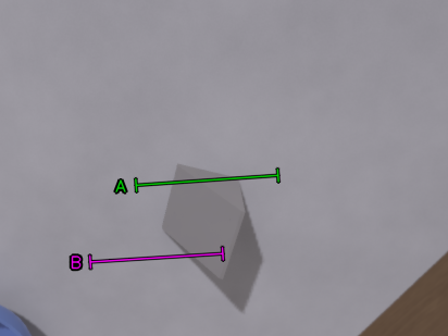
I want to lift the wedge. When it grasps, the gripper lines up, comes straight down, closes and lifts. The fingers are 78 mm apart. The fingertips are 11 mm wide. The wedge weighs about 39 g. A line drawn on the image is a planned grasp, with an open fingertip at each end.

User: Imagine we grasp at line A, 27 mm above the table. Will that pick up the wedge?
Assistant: No
